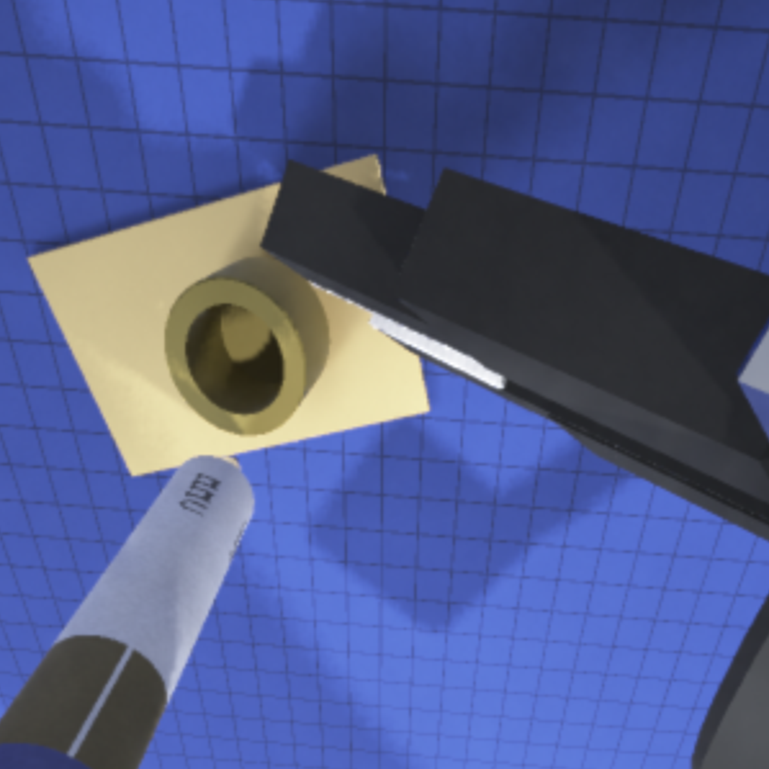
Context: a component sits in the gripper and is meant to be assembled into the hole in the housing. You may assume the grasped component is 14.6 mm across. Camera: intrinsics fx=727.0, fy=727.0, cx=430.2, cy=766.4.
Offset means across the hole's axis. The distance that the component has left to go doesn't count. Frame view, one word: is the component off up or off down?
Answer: down
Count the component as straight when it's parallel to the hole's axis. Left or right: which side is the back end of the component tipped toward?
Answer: Right
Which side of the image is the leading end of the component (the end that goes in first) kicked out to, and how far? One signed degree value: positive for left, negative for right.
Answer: 4°
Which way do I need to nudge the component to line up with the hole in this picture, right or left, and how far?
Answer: Right, 3.3 mm
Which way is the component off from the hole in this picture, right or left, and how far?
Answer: Left, 3.3 mm
